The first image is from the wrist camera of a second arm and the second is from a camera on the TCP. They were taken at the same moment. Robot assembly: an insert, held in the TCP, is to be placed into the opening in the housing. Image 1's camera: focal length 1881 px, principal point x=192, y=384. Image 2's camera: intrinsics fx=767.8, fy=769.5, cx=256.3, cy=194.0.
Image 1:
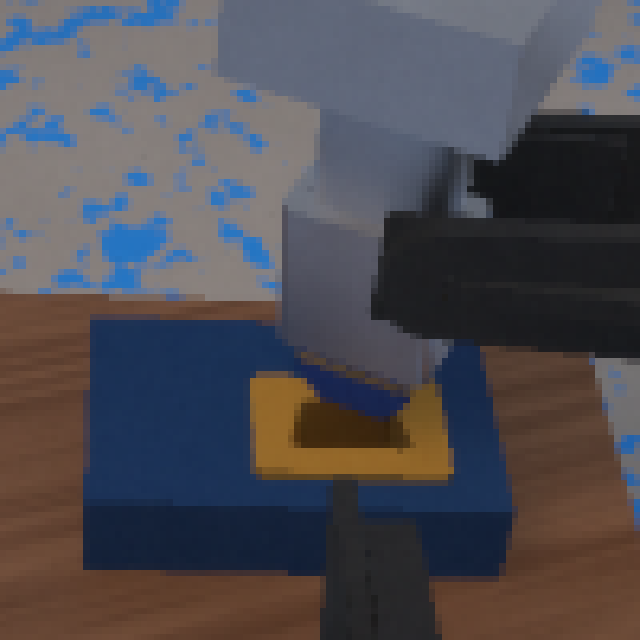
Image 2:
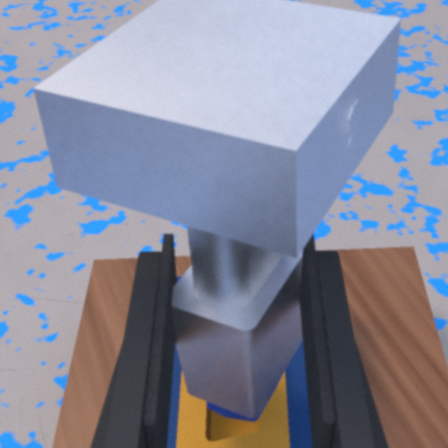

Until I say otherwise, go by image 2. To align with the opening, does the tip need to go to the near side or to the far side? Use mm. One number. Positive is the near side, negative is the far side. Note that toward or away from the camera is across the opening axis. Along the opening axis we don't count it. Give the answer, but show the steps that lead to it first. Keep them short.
Image 2: tip at x=250, y=398, opening at x=233, y=402
Image 1: tip at x=358, y=395, opening at x=349, y=424
Let g be the gap along the axis, d the offset away from image 2's camera, and s the offset to the right in image 2
s ≈ 3.4 mm
In image 2 it looks 0.3 mm out along the axis: 0.62 g + 0.79 d - 0.01 s = 0.3
In image 1 it looks 4.3 mm out along the axis: 0.75 g - 0.15 d + 0.64 s = 4.3
Solving: g = 2.5 mm, d = -1.6 mm
Answer: -1.6
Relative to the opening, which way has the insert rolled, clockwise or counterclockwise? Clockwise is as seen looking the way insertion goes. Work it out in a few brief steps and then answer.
Across its tip, its midline runs from x=235, y=393 to x=266, y=404
Matched to the opening, that would run from x=233, y=399 to x=268, y=398
So it's rolled about 27° clockwise
Answer: clockwise
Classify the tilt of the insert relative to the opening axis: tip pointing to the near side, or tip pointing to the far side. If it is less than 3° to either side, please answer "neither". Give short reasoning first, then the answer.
If it were straight, the insert would be seen about 38° from end-on
It's seen about 38° from end-on
Its back end leans 38 - 38 = 0°
Answer: neither
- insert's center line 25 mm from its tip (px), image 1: x=379, y=255
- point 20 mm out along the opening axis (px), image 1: x=365, y=314
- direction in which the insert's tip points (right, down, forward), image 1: [-0.05, 0.76, 0.65]
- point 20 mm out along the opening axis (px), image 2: x=226, y=329
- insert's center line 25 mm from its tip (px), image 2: x=244, y=304
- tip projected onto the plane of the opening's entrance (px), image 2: x=251, y=407
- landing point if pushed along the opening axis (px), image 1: x=356, y=408
